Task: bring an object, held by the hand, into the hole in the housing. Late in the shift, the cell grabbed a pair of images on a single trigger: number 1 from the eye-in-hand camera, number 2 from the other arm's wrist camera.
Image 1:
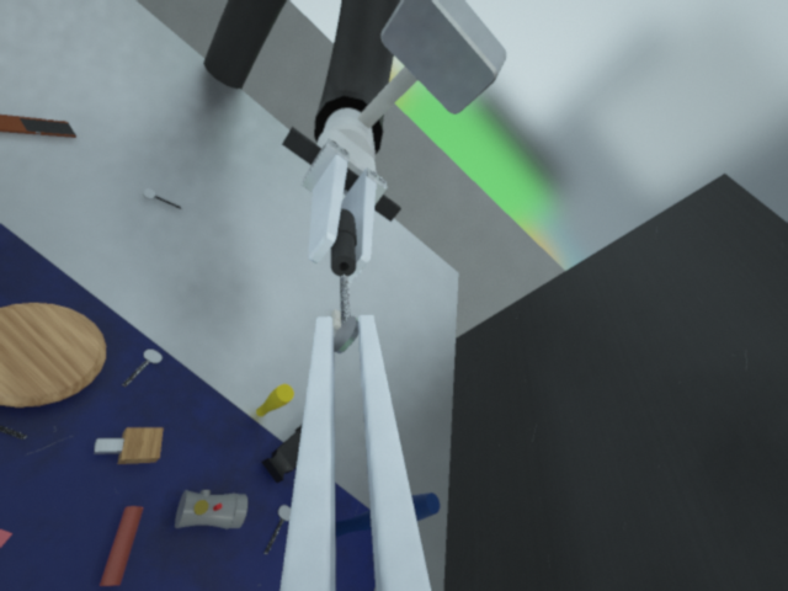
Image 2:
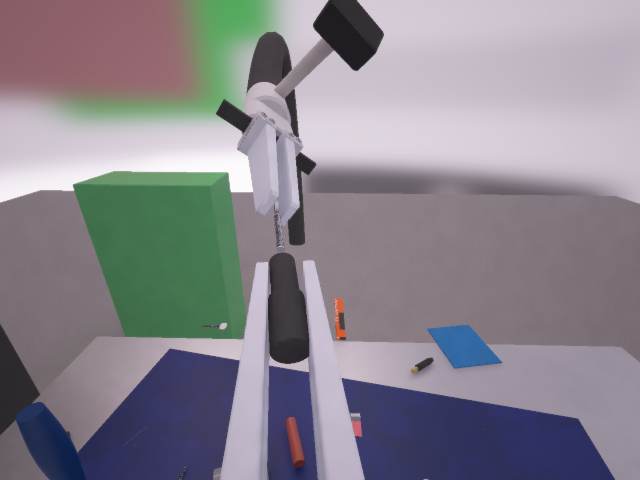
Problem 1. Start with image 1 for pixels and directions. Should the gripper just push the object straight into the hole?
Yes. It's lined up and straight, so slide it straight in.
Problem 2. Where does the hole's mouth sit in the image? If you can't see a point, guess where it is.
[343, 266]
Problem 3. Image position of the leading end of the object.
[344, 278]
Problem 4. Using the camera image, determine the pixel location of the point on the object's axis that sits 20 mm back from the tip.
[345, 307]
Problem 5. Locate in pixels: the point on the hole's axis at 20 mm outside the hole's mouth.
[344, 292]
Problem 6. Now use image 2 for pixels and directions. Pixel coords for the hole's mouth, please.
[282, 262]
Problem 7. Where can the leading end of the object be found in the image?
[280, 249]
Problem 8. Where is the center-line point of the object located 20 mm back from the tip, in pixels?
[278, 226]
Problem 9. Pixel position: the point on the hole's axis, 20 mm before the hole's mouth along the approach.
[279, 237]
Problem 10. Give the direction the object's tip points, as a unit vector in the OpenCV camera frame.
[0.16, 0.61, -0.78]
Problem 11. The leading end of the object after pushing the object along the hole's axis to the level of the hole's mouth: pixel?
[282, 262]
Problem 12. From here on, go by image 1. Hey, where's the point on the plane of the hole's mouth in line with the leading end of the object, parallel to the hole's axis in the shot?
[343, 266]
